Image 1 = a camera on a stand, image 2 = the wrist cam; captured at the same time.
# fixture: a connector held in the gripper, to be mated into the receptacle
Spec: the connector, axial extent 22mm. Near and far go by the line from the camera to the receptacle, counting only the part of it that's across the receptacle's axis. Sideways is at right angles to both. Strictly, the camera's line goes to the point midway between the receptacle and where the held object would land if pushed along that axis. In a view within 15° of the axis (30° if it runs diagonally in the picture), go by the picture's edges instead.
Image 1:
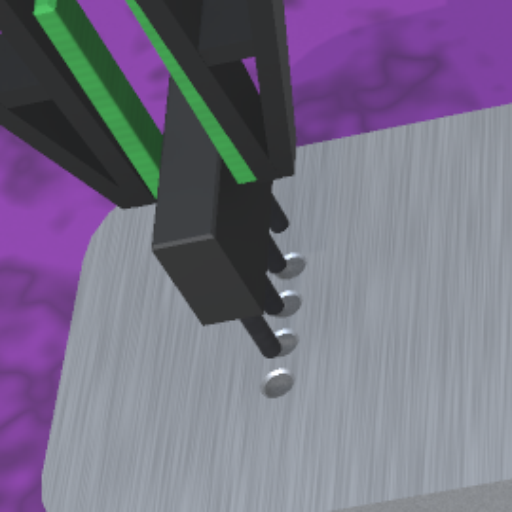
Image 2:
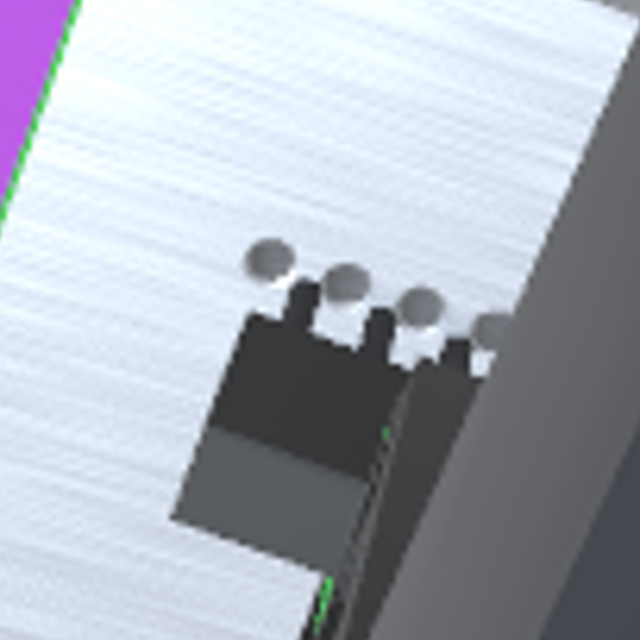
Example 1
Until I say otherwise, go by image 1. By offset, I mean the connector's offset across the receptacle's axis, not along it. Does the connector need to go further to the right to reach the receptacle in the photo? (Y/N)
N
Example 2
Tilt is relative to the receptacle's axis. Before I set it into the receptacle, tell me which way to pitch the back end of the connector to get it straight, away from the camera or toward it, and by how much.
Away from the camera by 5°
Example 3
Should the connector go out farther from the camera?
No
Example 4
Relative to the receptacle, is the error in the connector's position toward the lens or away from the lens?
Away from the lens
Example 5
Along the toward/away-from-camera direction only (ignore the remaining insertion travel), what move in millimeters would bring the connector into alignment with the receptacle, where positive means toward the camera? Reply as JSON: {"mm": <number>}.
{"mm": 2.2}
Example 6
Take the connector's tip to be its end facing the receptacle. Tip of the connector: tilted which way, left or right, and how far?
2° to the right
